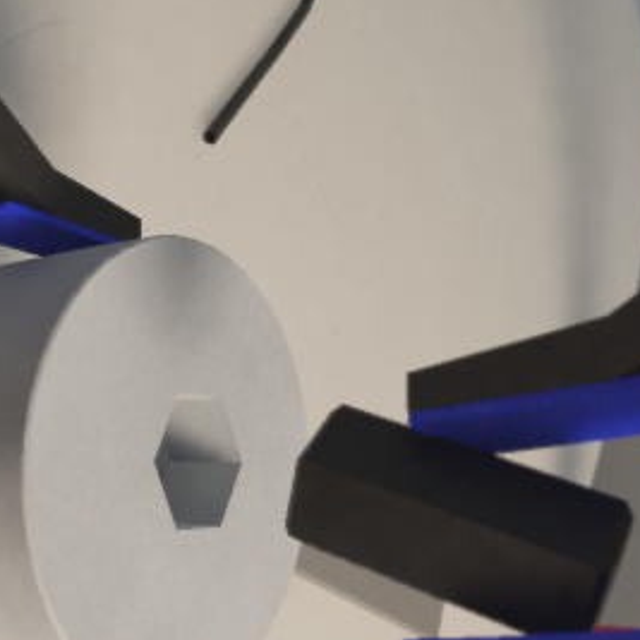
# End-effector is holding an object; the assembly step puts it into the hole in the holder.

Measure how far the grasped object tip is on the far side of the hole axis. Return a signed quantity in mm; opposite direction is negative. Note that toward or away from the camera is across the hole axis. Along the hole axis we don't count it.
-9.6

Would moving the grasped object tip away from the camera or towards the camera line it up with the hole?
away

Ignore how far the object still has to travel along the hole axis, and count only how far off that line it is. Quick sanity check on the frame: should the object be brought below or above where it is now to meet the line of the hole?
Above

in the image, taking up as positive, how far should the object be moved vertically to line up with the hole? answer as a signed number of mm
+1.3 mm

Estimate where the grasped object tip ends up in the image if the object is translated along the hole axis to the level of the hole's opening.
[155, 471]

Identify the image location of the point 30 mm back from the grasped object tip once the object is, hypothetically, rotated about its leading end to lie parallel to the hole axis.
[594, 479]

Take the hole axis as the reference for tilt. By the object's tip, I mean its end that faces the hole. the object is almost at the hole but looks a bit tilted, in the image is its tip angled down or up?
its tip is angled up.

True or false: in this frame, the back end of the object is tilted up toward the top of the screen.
False

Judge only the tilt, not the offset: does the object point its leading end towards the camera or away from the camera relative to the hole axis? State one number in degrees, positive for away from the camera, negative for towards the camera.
-5.3

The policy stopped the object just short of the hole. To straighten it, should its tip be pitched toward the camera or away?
Its tip should be pitched away from the camera.

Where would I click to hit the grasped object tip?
[318, 474]

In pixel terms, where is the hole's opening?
[200, 462]

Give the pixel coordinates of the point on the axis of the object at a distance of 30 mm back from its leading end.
[581, 573]

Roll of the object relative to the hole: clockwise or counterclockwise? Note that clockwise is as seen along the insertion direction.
clockwise
